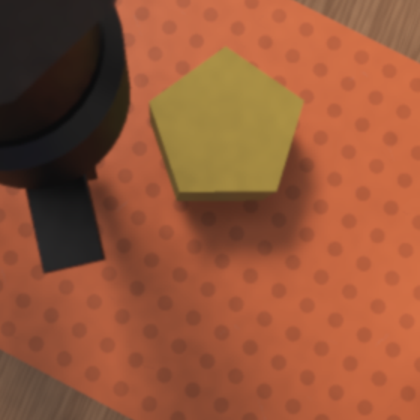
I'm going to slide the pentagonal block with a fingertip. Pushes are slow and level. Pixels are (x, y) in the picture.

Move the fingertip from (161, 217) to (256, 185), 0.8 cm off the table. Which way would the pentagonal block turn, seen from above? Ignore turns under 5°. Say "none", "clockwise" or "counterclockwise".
counterclockwise
